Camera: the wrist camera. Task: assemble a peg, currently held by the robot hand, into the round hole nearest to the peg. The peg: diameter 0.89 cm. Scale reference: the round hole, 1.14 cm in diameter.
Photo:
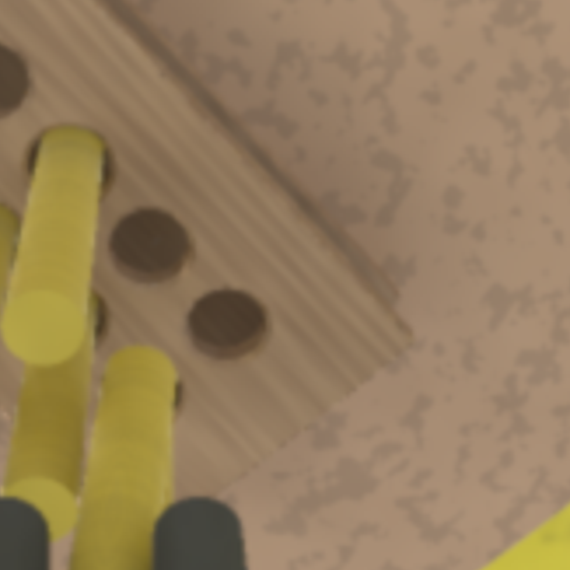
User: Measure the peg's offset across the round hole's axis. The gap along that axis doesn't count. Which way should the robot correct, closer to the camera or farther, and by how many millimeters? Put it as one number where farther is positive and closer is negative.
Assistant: -4.9 mm
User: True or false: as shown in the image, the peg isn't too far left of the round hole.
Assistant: False
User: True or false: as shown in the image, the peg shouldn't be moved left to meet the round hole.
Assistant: True
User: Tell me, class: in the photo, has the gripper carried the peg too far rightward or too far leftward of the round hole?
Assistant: It has carried it too far leftward.
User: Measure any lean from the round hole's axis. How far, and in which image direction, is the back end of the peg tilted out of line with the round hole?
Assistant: 3° to the left
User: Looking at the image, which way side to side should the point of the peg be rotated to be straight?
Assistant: Left
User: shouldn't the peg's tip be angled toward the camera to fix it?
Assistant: no
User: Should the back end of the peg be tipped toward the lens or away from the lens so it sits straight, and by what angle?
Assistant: Toward the lens, 3°
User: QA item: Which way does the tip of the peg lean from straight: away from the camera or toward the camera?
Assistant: The tip leans 3° toward the camera.
